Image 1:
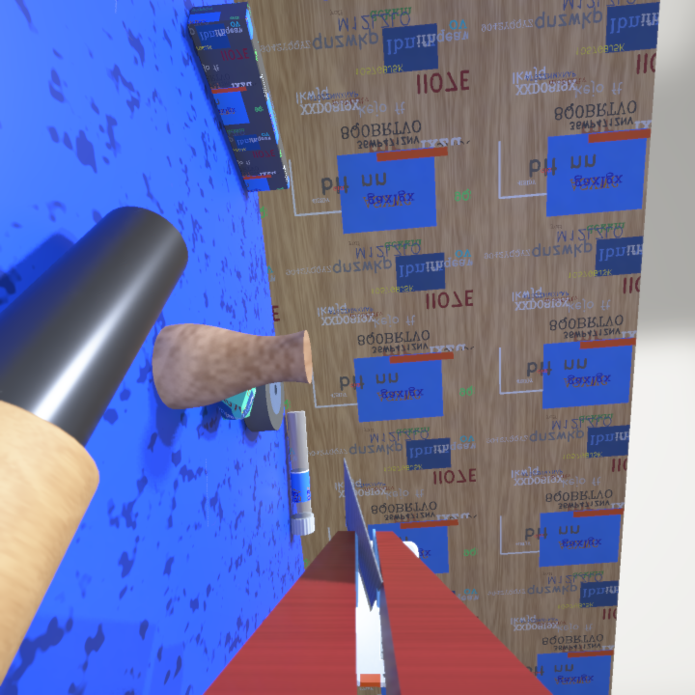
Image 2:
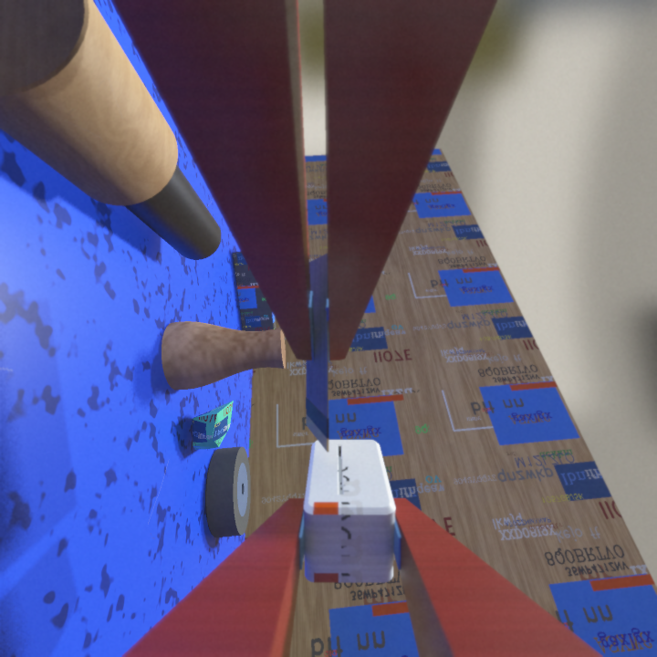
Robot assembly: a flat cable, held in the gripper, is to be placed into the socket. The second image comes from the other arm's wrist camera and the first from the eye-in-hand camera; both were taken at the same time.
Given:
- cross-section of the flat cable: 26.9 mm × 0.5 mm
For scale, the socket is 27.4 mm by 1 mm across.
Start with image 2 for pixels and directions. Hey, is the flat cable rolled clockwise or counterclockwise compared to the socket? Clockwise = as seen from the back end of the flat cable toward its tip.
counterclockwise

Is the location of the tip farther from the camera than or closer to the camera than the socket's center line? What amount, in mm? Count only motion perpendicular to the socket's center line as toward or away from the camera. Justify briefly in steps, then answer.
Tip at (316, 436), socket at (340, 466)
Gap along the axis ≈ 4.1 mm
Pushed straight in, it lands at (316, 448)
Its miss has a component of 18.0 px farther from the camera
Scale that way ≈ 1.58 px/mm
Offset = 18.0 / 1.58 = 11.4 mm
Answer: farther, 11.4 mm

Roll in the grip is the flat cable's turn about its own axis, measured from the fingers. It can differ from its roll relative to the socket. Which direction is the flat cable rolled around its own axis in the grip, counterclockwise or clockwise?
counterclockwise

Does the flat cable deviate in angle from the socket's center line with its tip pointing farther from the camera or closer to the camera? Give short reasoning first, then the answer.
If it were straight, the flat cable would be seen about 65° from end-on
It's seen about 71° from end-on
Its back end leans 71 - 65 = 6° farther from the camera, so its tip points closer to the camera
Answer: closer
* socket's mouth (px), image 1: (380, 605)
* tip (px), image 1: (357, 565)
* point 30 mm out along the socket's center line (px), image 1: (388, 606)
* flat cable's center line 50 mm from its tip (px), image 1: (360, 523)
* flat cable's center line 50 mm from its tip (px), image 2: (315, 282)
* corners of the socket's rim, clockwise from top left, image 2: (338, 445), (341, 445), (342, 493), (338, 493)
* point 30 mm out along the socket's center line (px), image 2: (340, 368)
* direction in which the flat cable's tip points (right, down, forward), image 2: [0.00, 1.00, 0.06]
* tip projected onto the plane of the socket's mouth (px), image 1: (357, 566)
